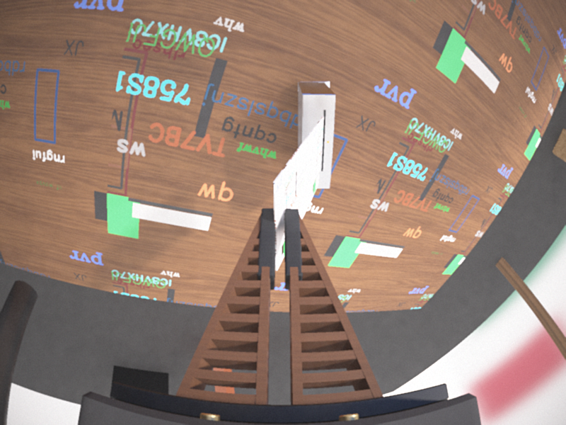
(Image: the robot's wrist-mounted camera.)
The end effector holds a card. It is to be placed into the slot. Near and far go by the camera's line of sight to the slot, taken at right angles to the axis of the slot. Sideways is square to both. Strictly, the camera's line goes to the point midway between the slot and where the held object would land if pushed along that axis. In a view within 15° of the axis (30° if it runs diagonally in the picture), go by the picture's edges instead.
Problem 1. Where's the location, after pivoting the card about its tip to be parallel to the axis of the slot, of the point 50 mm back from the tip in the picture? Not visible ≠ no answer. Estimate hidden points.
(331, 190)

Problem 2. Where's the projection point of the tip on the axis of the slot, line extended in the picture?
(329, 158)

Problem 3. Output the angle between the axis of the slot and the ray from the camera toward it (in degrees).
22.9 degrees

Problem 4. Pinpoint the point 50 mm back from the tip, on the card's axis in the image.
(299, 190)

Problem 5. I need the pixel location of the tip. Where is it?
(320, 152)

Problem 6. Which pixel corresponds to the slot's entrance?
(323, 141)

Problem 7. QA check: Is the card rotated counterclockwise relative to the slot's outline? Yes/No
No

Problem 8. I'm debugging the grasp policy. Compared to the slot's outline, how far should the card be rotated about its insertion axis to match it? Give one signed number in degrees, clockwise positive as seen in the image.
-2.1°

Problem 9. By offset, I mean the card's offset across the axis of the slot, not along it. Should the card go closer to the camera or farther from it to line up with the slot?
Farther

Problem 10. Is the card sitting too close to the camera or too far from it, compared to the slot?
Too close

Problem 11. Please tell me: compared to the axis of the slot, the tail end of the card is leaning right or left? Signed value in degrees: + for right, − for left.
-19.6

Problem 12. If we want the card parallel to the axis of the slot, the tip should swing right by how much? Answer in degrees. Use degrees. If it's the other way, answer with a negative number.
-19.6

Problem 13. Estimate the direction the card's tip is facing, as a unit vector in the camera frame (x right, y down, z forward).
[0.34, -0.59, 0.73]

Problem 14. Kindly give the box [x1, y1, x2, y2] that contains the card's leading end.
[317, 118, 323, 183]
